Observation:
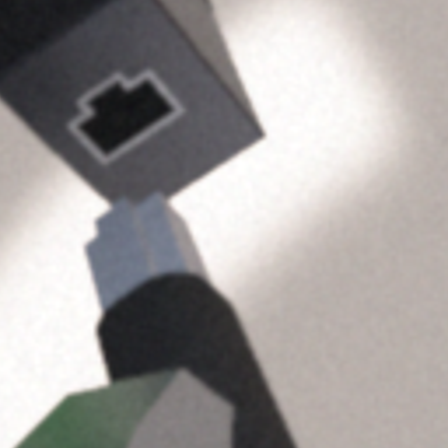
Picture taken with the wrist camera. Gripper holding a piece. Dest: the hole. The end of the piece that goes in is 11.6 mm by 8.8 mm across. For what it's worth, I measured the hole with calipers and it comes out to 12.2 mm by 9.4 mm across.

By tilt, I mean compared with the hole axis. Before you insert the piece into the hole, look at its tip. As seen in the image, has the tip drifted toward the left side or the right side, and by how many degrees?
The left side, 4 degrees
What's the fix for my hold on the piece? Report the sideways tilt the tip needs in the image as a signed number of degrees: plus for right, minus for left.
4°
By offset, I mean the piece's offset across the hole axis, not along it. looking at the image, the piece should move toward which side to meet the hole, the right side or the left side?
the right side
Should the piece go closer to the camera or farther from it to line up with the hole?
Closer
